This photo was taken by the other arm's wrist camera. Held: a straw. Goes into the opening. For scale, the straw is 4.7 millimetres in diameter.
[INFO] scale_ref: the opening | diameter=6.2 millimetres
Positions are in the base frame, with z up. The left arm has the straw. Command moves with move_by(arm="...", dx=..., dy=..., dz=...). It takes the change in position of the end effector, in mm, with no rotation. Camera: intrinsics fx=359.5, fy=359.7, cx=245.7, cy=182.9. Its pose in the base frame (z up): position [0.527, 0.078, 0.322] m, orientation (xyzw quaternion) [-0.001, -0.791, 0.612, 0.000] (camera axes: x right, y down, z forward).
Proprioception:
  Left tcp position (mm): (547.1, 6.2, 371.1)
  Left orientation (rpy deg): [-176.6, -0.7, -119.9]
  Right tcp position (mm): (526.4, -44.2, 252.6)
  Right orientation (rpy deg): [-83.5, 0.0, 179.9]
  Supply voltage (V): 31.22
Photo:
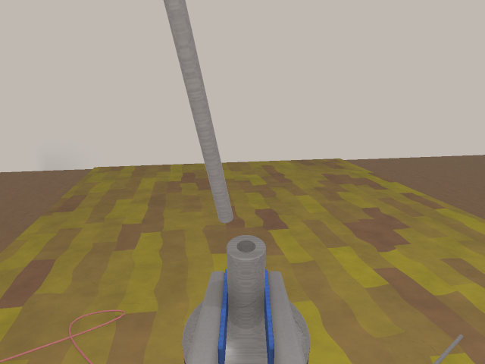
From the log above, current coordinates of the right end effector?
(526.4, -44.2, 252.6)
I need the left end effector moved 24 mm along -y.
move_by(arm="left", dx=0.0, dy=-24.0, dz=0.0)
